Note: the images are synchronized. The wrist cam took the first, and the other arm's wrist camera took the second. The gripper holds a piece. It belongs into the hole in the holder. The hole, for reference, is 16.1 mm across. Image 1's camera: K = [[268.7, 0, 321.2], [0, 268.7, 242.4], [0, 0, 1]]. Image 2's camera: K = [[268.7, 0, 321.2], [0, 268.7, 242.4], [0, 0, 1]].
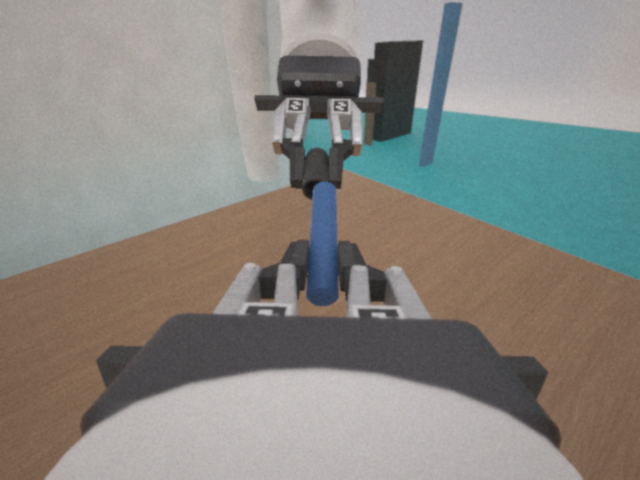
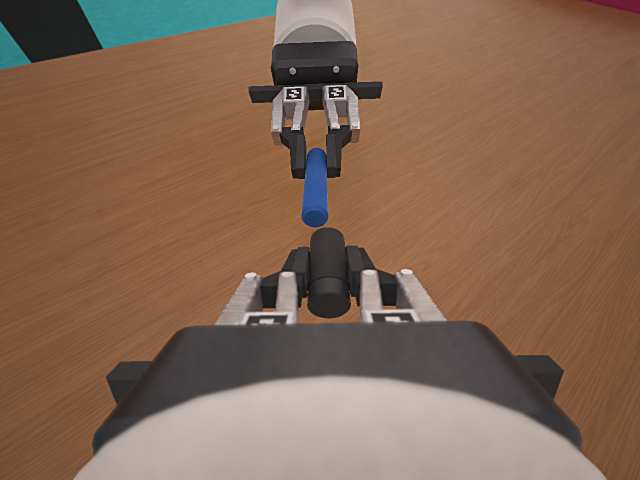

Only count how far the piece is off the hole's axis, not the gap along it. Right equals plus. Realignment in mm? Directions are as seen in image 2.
7 mm

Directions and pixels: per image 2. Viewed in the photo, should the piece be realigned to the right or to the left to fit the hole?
Right

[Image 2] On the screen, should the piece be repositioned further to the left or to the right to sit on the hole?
It should be repositioned further to the right.

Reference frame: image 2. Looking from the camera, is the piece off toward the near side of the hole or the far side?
Near side
